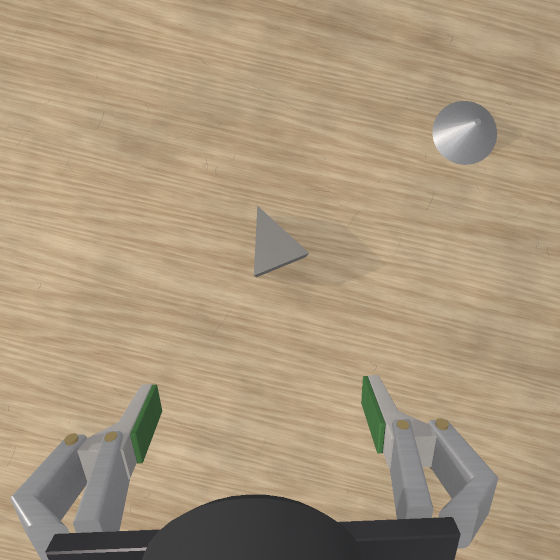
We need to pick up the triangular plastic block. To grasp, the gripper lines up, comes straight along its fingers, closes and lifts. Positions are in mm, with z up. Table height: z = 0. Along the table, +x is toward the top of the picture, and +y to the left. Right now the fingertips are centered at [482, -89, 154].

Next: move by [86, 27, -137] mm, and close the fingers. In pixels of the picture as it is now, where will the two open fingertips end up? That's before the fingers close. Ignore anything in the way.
[180, 250] and [292, 245]

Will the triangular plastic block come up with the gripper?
No
